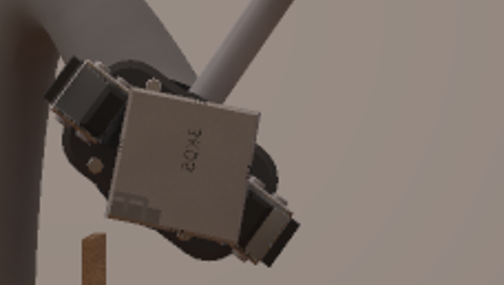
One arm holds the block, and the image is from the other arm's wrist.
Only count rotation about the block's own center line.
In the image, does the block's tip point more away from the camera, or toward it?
Toward

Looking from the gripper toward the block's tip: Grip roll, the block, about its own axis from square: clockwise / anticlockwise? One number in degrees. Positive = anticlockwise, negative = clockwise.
-25.4

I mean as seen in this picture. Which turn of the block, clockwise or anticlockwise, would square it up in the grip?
Clockwise
